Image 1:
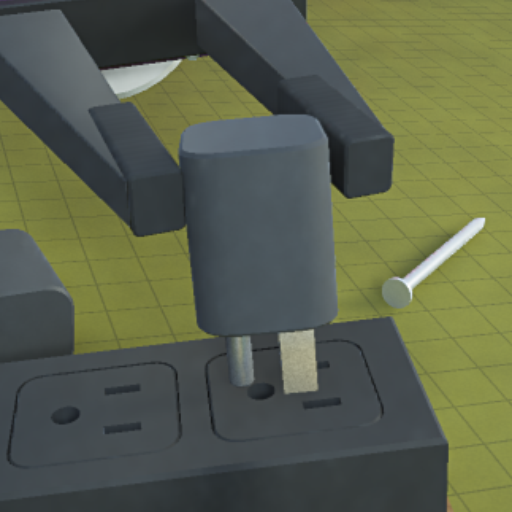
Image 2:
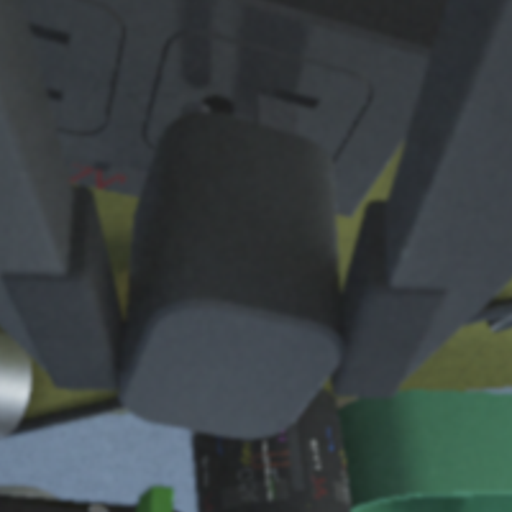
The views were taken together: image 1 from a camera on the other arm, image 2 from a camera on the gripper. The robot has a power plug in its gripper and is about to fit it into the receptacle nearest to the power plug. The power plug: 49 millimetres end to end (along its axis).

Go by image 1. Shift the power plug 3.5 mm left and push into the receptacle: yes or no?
No. That move goes the wrong way. Tilt the power plug's tail end 10° to the near side, pivoting on its tip. Twist it 4° counterclockwise, as seen from its tail end. Move the power plug 3.5 mm right. Then slide it straight in.
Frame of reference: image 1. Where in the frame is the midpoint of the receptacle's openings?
[290, 387]
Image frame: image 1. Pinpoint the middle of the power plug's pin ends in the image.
[272, 380]
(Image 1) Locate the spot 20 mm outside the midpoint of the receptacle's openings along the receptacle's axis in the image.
[284, 299]
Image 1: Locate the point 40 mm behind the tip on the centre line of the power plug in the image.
[255, 179]
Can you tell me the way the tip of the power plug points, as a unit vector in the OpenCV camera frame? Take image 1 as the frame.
[0.09, 0.94, 0.34]
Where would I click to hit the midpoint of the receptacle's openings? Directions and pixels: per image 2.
[253, 116]
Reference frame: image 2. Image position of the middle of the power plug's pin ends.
[231, 122]
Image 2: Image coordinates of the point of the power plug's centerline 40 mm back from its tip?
[228, 328]
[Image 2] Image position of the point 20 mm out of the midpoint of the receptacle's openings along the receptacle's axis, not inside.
[246, 224]
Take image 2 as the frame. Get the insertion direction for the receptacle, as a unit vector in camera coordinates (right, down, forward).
[0.03, -0.95, 0.32]
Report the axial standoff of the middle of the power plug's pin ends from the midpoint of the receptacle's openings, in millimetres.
2.2 mm
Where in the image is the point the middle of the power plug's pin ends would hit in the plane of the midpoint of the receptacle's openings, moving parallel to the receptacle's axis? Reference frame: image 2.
[232, 111]
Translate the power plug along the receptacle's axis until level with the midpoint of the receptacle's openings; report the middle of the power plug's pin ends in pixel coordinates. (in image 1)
[272, 389]
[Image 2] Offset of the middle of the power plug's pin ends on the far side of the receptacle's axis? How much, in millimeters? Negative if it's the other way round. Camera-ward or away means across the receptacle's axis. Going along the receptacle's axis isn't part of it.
-0.8
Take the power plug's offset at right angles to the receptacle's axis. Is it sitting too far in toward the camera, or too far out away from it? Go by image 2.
Too far in toward the camera
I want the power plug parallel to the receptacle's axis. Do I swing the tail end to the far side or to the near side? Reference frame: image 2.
Far side
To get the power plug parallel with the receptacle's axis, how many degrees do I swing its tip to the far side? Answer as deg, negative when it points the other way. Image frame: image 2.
-10
